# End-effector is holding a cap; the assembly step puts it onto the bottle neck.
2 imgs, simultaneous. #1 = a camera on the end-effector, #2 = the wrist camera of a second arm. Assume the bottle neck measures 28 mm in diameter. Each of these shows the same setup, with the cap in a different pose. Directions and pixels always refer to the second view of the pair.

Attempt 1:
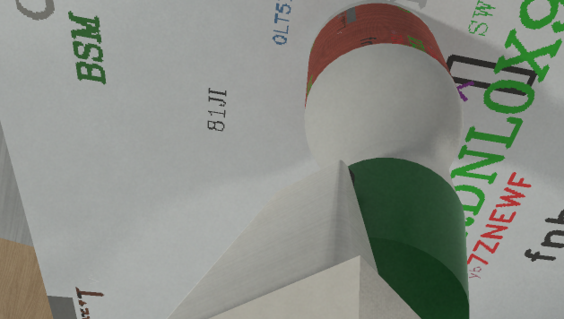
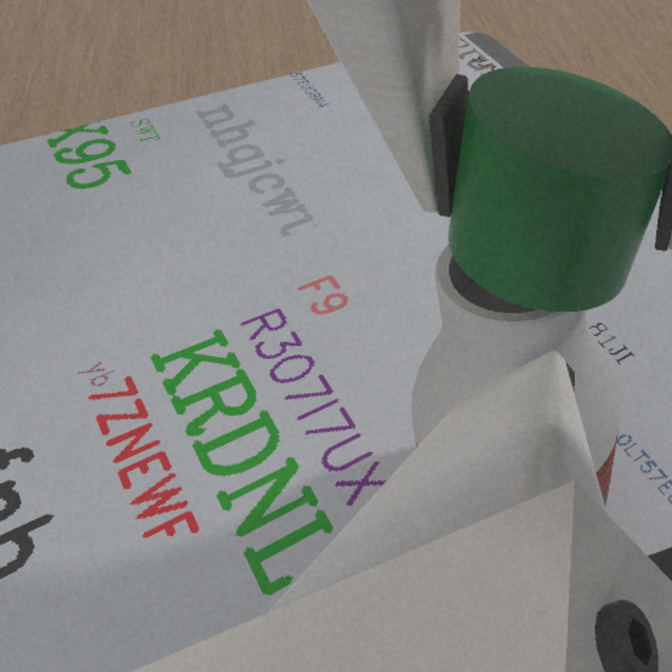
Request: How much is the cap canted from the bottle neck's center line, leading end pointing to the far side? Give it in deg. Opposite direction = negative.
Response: -4.6

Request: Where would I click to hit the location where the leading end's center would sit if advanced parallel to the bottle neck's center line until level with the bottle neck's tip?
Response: (540, 270)

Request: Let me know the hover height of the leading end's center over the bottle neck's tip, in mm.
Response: 4.5 mm

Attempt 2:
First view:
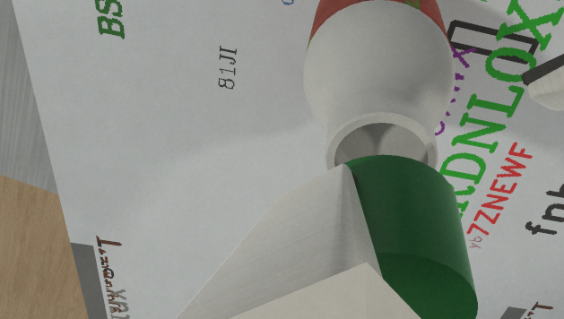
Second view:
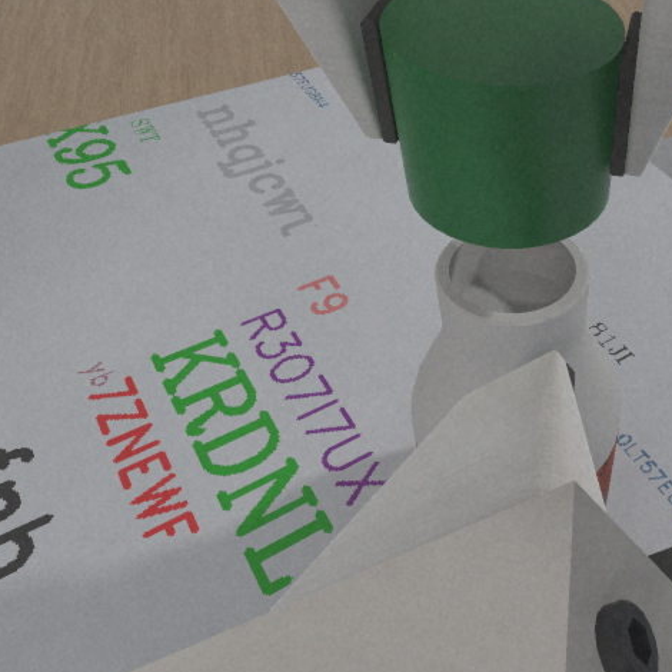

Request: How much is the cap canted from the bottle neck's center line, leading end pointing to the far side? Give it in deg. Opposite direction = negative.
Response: 0.0

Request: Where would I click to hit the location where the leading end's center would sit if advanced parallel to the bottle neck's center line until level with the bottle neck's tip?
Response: (513, 267)

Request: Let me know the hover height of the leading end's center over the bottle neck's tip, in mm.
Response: 18.0 mm

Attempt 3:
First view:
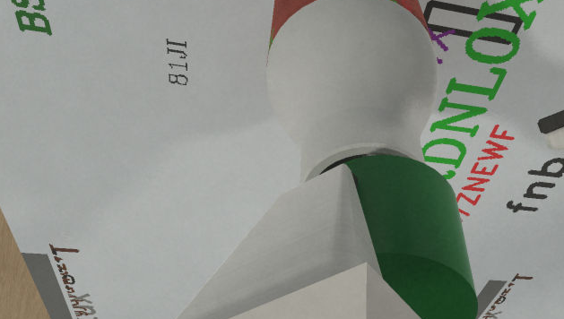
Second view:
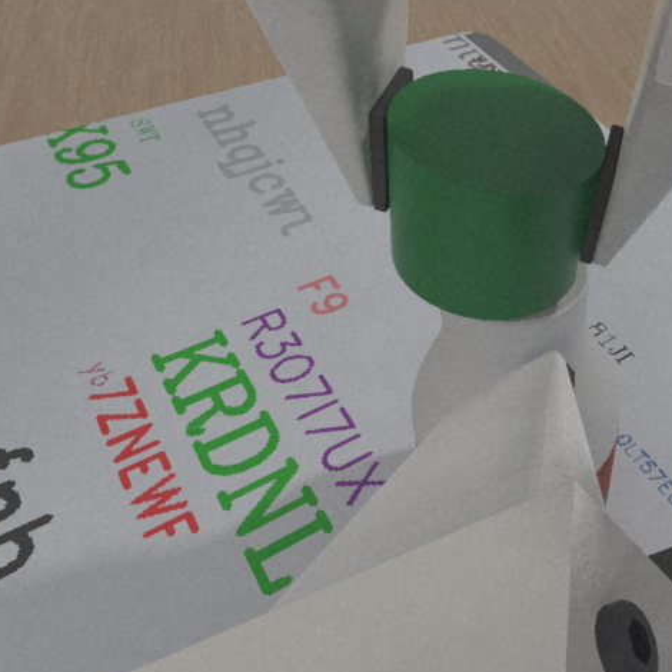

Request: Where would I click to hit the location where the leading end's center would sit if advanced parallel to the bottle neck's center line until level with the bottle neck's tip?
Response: (487, 268)

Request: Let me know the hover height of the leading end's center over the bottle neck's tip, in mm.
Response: 3.4 mm

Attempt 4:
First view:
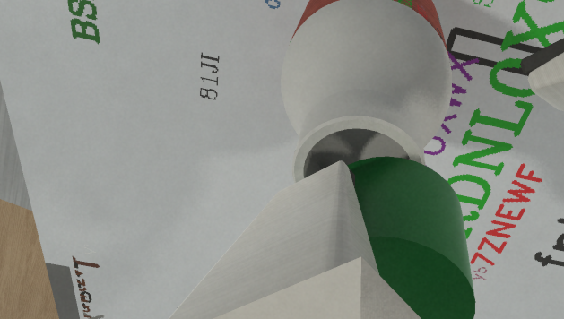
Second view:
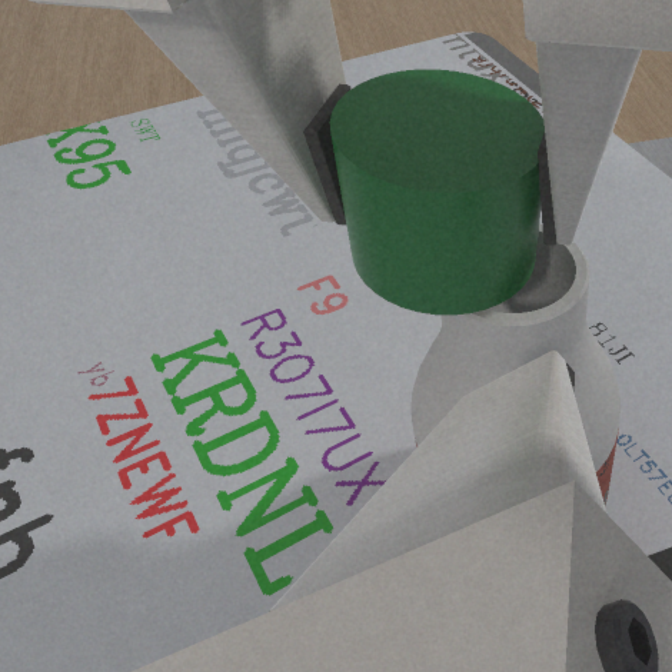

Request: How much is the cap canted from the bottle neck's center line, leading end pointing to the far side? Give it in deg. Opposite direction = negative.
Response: 1.6

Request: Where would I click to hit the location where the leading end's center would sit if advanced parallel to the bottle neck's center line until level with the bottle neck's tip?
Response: (447, 256)

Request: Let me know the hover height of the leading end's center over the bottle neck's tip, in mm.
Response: 1.5 mm

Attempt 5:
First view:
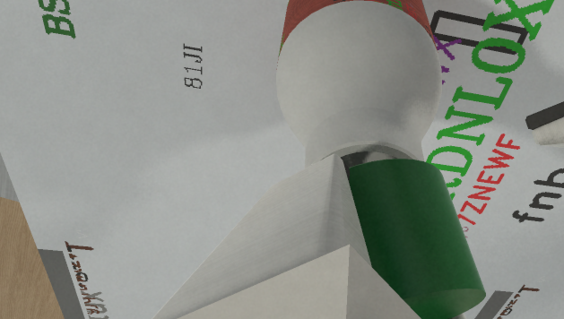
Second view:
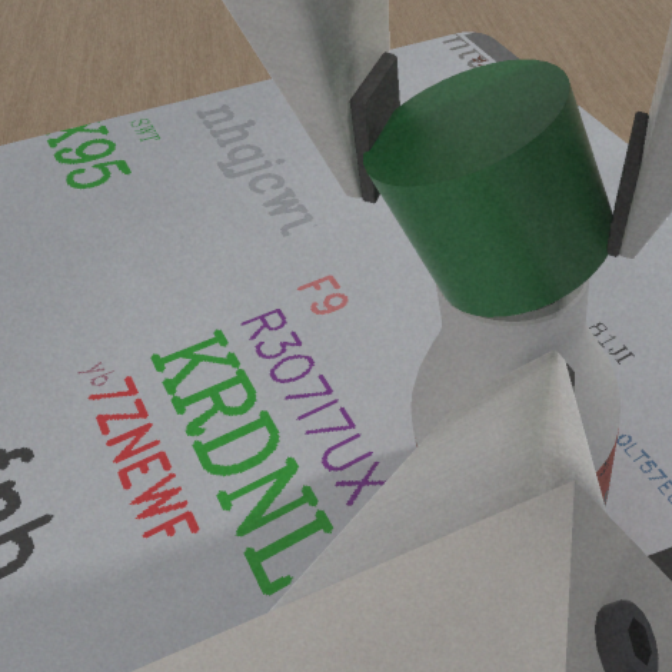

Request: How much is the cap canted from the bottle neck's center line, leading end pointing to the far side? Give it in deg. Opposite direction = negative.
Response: -4.0

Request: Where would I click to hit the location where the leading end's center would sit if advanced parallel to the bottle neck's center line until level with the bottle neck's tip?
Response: (526, 278)

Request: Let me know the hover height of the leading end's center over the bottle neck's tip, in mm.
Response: 6.5 mm

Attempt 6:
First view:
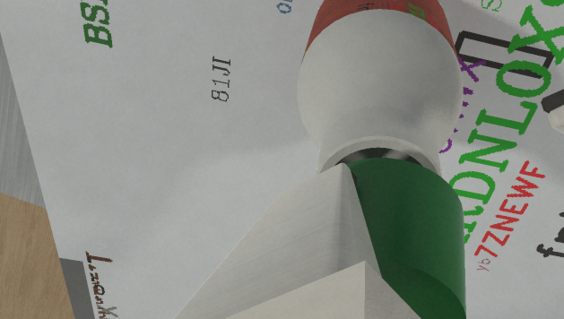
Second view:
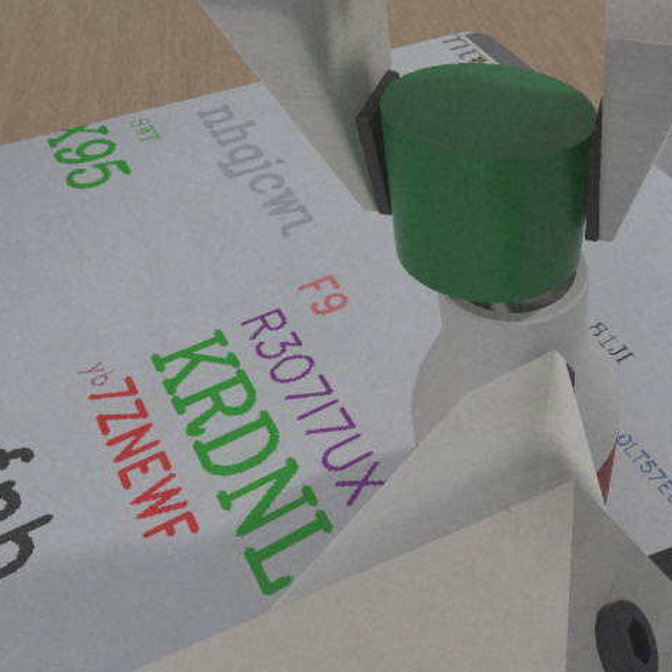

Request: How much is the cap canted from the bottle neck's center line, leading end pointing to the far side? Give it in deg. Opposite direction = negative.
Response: -5.6

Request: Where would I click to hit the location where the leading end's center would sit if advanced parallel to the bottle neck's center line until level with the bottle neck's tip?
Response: (491, 264)

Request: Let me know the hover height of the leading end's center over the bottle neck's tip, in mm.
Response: 4.4 mm
